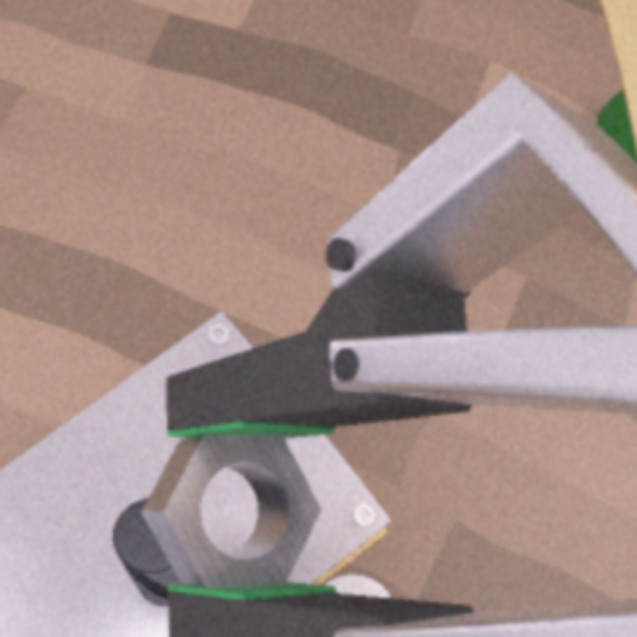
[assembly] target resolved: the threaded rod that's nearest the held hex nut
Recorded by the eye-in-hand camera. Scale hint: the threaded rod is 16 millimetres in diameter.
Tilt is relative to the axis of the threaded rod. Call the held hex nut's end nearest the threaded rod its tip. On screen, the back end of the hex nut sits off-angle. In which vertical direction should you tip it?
Up

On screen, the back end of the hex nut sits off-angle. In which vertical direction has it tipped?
Down

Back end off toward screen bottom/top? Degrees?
Toward screen bottom, 12.5°

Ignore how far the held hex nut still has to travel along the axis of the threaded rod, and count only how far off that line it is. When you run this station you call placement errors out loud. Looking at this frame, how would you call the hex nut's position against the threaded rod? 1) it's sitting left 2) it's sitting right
2

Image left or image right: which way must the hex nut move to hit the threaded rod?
Image left

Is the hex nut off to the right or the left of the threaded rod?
It's off to the right.

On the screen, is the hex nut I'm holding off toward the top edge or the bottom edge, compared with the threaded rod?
top

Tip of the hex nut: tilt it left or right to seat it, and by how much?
Right by 19.9°

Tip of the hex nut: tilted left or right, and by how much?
Left by 19.9°
